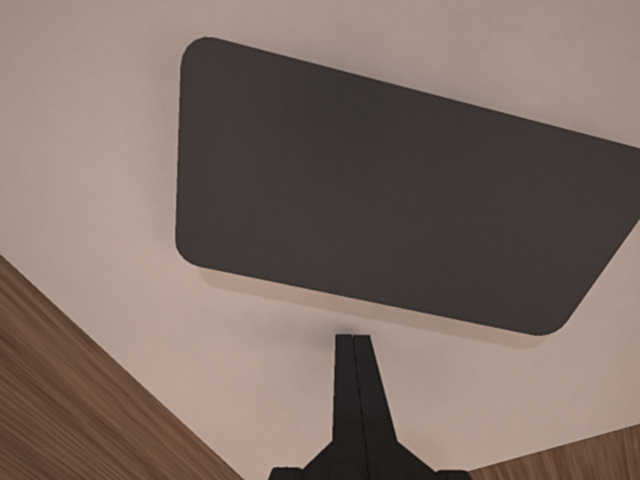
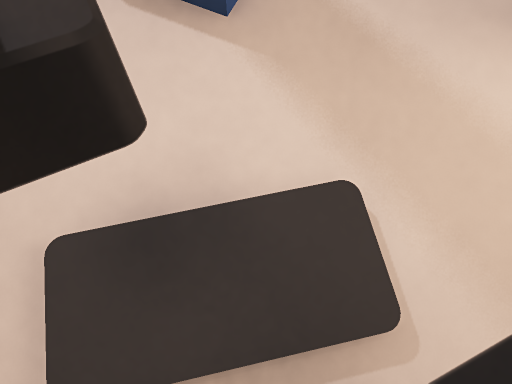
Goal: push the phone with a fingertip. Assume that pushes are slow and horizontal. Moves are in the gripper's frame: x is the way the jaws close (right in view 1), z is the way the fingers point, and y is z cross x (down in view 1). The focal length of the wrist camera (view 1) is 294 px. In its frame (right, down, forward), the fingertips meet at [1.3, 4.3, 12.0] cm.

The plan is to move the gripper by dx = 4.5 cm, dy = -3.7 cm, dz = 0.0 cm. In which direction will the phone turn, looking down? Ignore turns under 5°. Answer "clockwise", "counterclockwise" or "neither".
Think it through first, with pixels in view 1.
The push goes from [352, 346] to [481, 266].
In view 1, it goes mostly right.
The center of mass is at [401, 211].
The push's line passes below the center of mass.
Pushing right, below the center of mass, turns it counterclockwise.
Answer: counterclockwise
